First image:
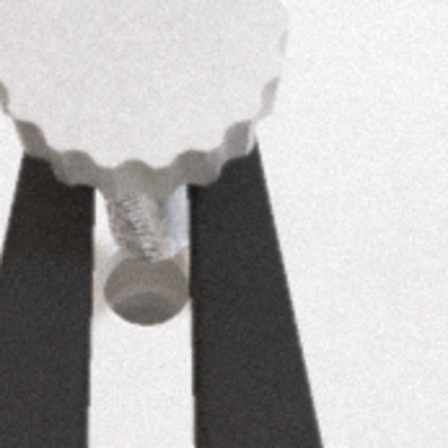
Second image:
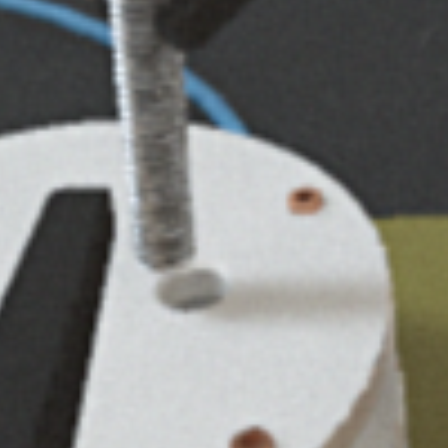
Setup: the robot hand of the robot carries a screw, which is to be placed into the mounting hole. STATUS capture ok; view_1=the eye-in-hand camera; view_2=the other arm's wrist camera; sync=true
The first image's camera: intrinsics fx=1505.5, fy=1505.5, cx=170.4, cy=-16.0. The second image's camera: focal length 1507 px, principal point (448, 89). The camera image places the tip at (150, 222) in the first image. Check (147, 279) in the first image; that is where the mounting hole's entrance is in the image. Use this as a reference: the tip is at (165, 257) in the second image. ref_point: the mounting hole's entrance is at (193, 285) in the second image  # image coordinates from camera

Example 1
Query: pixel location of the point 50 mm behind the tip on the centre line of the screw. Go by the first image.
(140, 86)
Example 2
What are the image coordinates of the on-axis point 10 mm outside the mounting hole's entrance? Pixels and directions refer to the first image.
(147, 252)
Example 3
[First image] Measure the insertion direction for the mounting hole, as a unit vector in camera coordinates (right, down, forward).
[-0.02, 0.49, 0.87]
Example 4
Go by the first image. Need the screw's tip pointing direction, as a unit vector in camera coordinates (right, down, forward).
[0.01, 0.39, 0.92]
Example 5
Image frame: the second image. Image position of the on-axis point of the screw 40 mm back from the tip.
(147, 28)
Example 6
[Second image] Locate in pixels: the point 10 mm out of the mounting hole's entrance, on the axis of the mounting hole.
(184, 237)
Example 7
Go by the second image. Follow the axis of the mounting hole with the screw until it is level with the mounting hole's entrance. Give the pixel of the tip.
(173, 299)
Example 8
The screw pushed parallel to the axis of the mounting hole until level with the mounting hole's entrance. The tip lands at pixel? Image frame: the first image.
(149, 247)
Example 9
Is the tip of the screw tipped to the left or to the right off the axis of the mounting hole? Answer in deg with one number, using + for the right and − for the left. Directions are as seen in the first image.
1
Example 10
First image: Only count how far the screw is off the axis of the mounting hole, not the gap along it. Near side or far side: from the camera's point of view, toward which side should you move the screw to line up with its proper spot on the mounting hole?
Near side
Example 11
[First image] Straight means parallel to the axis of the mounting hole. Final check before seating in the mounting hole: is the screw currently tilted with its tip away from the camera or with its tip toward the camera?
It is tilted with its tip 6° away from the camera.
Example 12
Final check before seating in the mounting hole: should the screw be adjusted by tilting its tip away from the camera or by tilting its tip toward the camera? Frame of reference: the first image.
It should be adjusted by tilting its tip 6° toward the camera.
